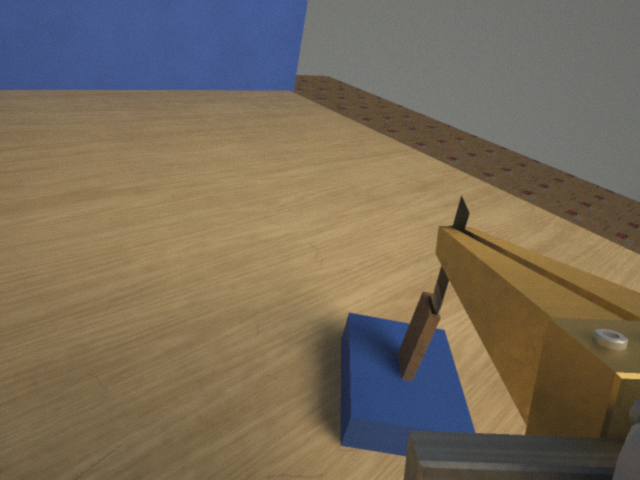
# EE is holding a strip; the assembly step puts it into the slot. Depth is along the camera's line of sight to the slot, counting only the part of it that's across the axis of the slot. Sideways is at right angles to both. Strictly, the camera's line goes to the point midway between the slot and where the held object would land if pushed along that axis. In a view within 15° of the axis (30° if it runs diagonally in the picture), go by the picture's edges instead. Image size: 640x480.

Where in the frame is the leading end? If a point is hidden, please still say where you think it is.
[435, 306]

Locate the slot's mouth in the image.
[431, 304]

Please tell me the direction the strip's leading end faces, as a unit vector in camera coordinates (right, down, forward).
[-0.05, 0.80, 0.60]

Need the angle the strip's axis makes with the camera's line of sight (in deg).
47°

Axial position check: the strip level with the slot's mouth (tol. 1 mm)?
yes

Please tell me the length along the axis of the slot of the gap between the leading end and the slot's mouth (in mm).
0.8 mm

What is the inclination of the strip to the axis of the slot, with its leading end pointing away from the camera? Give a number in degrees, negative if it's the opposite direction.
9

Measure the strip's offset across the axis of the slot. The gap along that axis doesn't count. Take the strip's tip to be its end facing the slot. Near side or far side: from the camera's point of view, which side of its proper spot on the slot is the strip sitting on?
Near side

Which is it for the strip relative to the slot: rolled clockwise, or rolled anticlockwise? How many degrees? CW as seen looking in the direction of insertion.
anticlockwise, 1°

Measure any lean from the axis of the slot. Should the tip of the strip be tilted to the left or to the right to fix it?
The tip should be tilted to the left.

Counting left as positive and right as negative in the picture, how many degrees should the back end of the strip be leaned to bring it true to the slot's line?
-5°

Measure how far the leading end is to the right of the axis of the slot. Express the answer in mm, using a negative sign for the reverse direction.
1.9

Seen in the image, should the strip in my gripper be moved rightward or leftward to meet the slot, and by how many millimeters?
Leftward, 1.9 mm
